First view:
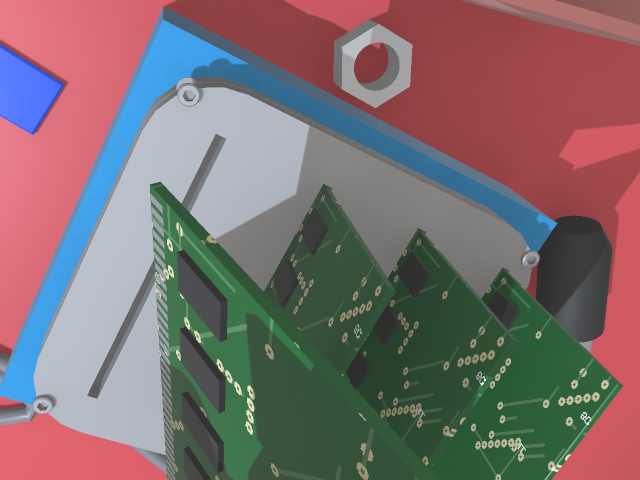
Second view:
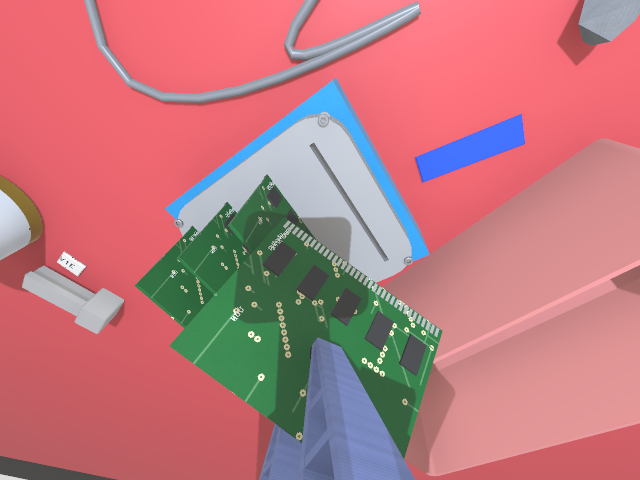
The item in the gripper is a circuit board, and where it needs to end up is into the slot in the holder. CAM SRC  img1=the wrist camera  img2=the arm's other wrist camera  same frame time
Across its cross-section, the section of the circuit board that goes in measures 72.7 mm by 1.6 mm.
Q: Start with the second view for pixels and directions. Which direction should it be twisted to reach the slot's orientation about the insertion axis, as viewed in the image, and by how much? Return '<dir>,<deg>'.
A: clockwise,29
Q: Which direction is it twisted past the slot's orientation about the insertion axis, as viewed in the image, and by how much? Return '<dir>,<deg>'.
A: counterclockwise,29
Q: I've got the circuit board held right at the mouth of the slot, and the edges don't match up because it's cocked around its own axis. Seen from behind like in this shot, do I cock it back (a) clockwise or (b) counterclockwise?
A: a
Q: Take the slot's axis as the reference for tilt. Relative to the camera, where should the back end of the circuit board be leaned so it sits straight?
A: Toward the camera
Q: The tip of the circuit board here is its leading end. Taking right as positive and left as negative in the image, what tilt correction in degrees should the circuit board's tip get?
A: -25°
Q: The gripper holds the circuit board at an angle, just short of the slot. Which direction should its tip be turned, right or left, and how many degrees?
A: Left, 25 degrees
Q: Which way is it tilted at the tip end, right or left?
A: right
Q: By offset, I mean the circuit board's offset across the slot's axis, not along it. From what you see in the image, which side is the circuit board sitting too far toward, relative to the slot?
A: The right
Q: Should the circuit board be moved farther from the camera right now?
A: No
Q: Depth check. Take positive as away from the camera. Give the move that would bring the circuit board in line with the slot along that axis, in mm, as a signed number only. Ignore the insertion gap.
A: -6.1
